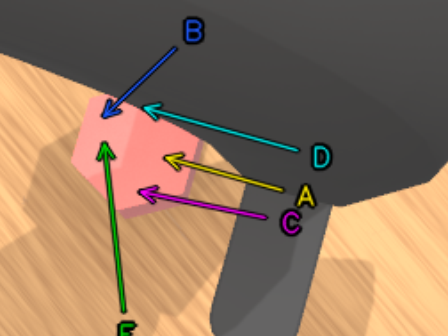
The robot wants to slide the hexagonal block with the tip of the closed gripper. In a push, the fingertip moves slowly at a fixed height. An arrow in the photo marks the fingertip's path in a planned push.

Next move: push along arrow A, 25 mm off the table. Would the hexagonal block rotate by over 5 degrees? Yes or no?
No
